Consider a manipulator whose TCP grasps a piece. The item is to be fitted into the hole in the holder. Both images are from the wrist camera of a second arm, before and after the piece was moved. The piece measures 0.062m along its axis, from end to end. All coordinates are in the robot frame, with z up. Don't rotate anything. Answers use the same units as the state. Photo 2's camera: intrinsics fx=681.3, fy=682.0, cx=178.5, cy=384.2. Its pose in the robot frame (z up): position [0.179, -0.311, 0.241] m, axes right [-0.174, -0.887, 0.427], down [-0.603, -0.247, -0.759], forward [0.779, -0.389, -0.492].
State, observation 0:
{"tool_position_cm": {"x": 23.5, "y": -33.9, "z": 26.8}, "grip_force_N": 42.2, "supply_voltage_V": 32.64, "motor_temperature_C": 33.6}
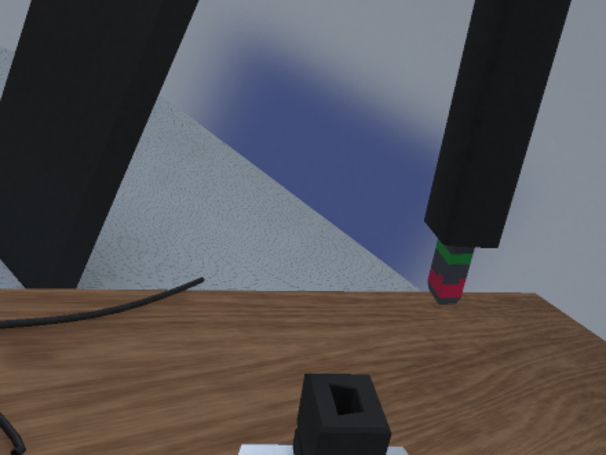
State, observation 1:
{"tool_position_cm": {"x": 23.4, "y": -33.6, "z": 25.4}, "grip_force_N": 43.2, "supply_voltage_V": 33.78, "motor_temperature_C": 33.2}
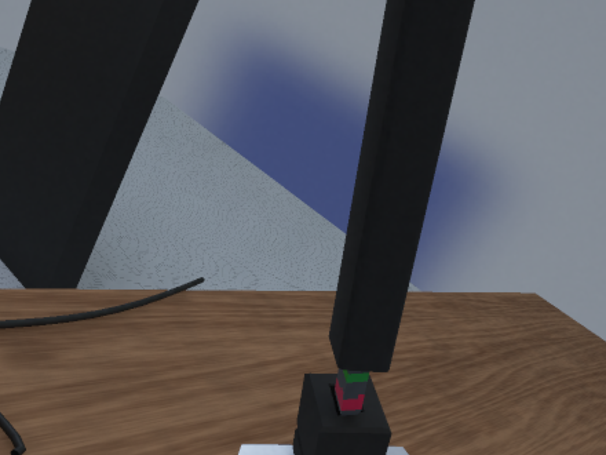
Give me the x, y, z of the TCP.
{"x": 23.4, "y": -33.6, "z": 25.4}
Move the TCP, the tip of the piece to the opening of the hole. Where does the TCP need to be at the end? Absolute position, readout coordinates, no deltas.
{"x": 23.6, "y": -33.7, "z": 25.4}
